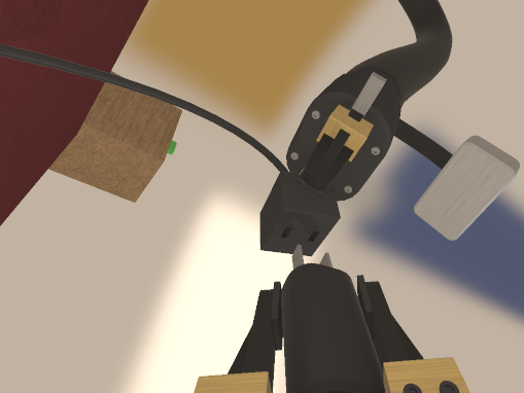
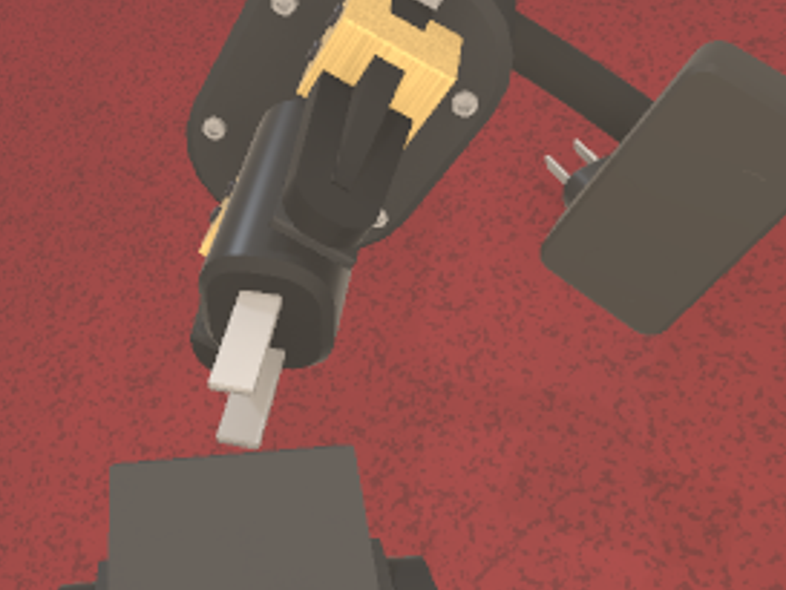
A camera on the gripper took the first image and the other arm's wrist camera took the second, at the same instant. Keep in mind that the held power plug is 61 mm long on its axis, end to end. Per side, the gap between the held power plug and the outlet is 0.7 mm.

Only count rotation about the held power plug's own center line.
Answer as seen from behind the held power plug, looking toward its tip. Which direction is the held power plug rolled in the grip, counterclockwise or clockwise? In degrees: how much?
28° clockwise
